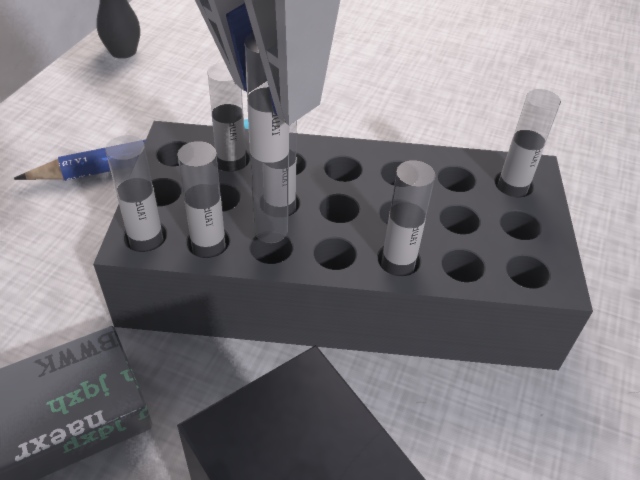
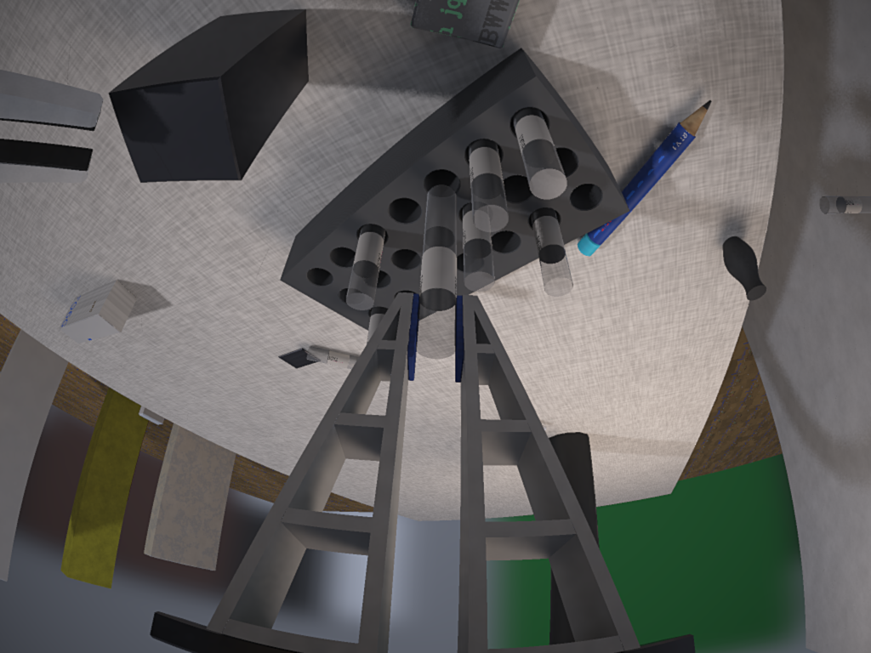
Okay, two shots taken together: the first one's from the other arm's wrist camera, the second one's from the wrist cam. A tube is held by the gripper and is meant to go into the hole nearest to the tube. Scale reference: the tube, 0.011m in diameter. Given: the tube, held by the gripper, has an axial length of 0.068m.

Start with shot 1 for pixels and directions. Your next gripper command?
It's lined up and straight, so push it straight in.
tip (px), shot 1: x=271, y=231
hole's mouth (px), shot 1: x=271, y=247
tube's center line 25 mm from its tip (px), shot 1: x=269, y=173
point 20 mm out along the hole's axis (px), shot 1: x=270, y=203
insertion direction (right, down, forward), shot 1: [-0.04, 0.67, 0.74]
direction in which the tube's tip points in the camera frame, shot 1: [-0.04, 0.67, 0.74]
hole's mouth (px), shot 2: x=442, y=184
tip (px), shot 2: x=441, y=195
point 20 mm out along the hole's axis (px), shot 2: x=441, y=216
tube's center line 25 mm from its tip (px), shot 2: x=440, y=239
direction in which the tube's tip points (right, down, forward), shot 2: [0.04, -0.82, 0.57]
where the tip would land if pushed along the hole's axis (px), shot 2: x=442, y=184
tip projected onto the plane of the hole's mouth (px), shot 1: x=271, y=247
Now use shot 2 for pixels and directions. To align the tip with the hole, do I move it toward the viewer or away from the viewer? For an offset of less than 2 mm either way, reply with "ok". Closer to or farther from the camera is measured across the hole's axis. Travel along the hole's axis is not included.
ok
